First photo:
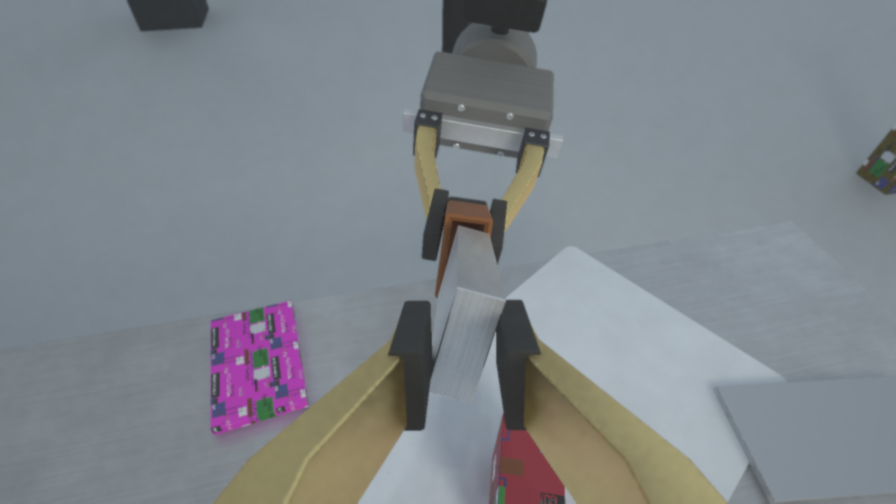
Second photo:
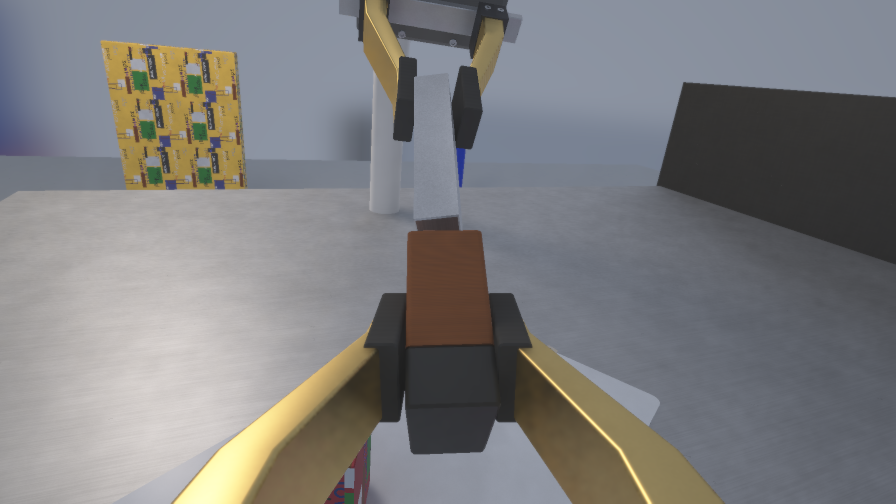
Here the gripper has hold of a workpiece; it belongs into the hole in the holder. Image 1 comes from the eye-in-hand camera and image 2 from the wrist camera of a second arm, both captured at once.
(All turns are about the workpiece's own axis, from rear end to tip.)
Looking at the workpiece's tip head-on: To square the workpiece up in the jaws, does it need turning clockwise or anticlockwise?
Clockwise
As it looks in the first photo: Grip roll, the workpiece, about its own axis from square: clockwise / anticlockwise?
Clockwise
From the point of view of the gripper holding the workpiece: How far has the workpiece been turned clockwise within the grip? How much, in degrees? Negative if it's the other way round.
17
